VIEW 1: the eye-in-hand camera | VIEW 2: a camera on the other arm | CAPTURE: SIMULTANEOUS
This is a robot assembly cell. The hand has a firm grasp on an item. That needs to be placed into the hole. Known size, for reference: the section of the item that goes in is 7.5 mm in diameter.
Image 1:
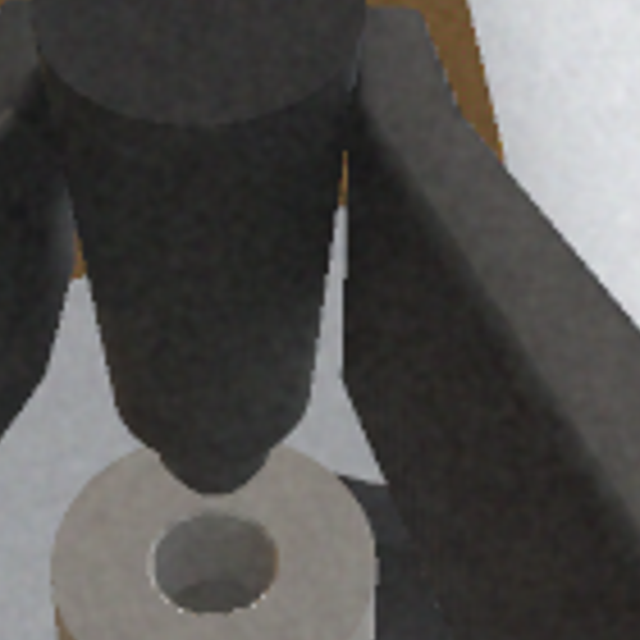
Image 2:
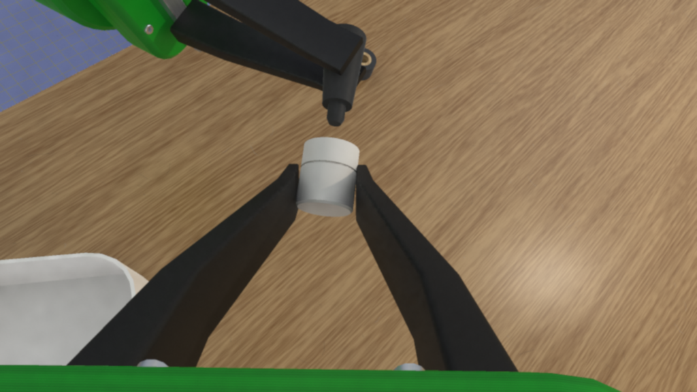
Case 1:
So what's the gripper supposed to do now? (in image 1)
It's lined up and straight, so slide it straight in.
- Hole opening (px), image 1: [213, 561]
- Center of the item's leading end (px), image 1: [214, 464]
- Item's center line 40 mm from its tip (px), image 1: [199, 29]
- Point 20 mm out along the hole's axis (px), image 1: [207, 380]
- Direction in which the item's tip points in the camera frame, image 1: [0.00, 0.66, 0.76]
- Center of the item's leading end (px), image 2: [334, 123]
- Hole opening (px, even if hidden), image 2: [331, 148]
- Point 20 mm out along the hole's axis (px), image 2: [337, 104]
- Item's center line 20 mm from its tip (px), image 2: [340, 81]
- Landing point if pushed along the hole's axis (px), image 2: [331, 148]
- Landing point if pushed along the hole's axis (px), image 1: [218, 561]
